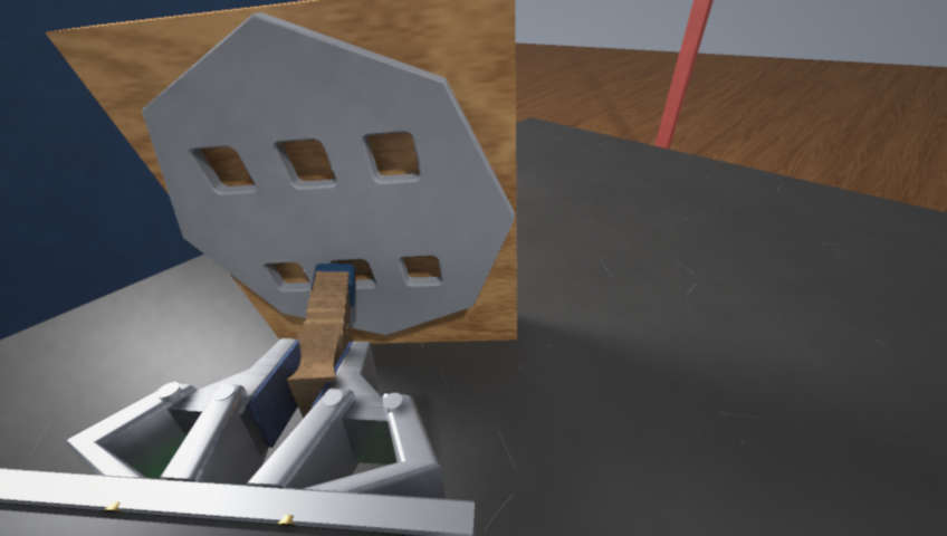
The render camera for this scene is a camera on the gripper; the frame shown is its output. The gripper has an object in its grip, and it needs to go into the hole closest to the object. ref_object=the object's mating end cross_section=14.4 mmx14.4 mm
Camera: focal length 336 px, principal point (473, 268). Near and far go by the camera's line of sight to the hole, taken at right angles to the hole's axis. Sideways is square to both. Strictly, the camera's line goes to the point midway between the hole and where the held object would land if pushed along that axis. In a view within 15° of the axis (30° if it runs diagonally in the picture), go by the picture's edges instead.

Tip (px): (336, 275)
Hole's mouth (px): (353, 274)
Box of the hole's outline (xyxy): [329, 259, 376, 288]
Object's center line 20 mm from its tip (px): (331, 316)
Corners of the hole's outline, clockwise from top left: (329, 261), (366, 259), (376, 287), (342, 288)
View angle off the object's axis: 49 degrees
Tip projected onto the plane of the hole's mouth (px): (338, 272)
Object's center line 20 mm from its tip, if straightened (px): (317, 313)
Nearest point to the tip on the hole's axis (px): (352, 278)

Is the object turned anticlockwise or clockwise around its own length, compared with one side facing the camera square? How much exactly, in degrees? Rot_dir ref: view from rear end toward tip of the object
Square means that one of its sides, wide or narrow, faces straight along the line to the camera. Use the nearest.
Anticlockwise, 9 degrees

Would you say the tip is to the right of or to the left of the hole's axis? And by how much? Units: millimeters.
Left, 5.9 mm

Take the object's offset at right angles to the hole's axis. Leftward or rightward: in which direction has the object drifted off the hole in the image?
Leftward

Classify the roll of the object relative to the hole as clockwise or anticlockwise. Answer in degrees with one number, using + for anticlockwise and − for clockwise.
-17

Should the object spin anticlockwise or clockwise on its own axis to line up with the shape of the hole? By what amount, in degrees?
Anticlockwise, 17 degrees

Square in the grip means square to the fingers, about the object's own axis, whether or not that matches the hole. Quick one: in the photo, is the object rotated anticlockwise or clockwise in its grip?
It's rotated clockwise in its grip.

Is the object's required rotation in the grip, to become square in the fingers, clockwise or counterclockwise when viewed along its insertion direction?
Counterclockwise

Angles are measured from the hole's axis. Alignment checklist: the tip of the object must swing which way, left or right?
right

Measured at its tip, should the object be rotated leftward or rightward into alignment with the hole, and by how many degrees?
Rightward, 14°
